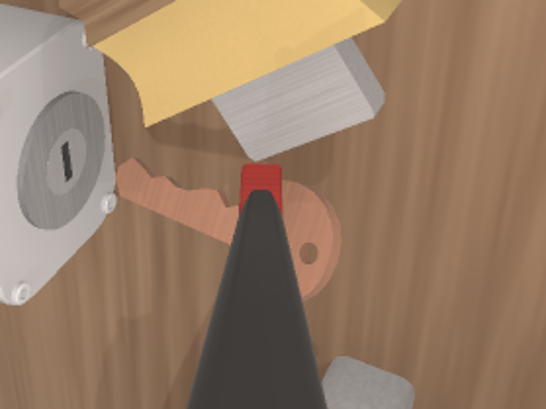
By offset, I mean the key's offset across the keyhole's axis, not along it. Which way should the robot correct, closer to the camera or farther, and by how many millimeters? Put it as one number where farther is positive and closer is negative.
-2.1 mm

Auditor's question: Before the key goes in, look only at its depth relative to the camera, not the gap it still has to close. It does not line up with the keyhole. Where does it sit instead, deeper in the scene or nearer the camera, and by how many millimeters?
Deeper in the scene, 2.1 mm

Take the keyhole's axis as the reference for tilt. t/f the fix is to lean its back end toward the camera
false

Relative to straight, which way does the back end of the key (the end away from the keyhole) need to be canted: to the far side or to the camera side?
Far side

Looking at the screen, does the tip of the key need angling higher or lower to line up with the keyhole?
Lower

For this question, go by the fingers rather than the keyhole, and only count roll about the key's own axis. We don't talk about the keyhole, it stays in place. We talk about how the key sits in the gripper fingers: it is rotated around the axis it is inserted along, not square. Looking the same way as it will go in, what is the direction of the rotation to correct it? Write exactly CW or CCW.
CCW

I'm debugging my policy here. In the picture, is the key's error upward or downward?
Upward

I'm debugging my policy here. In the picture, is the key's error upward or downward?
Upward

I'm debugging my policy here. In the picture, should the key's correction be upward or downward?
Downward

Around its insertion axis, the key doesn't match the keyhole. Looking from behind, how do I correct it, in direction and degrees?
Counter-clockwise by 36°

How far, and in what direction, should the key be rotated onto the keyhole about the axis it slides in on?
36 degrees counterclockwise
